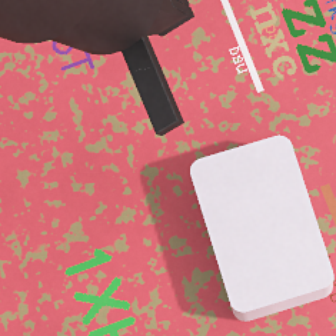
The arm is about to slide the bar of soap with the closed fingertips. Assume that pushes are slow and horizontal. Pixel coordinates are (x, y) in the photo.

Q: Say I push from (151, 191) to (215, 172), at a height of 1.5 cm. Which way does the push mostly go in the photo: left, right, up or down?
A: right

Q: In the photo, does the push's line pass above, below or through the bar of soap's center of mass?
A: Above it

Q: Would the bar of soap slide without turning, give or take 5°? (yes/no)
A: no
